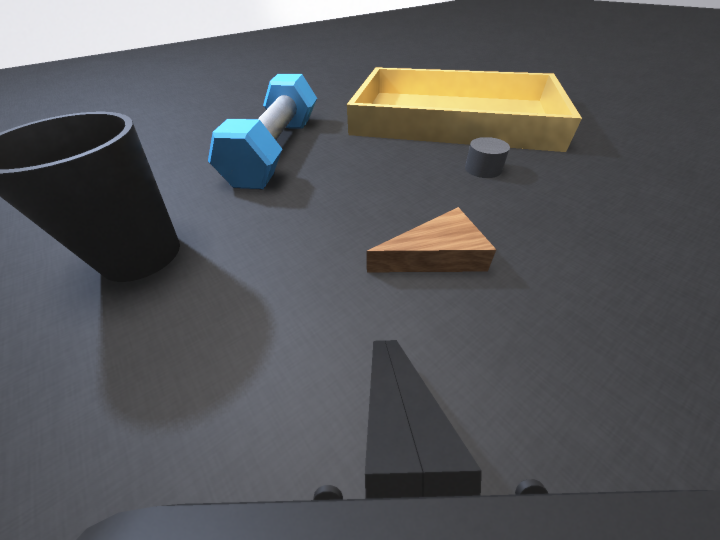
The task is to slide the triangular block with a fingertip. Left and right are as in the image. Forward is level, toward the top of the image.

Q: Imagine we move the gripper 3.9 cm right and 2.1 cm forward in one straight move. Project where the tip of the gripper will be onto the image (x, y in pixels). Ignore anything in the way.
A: [455, 307]

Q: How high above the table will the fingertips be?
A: 1.1 cm

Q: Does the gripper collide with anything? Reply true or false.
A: false

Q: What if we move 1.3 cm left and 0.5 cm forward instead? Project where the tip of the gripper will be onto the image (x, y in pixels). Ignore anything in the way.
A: [359, 336]

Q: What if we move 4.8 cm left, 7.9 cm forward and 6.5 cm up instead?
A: [287, 146]
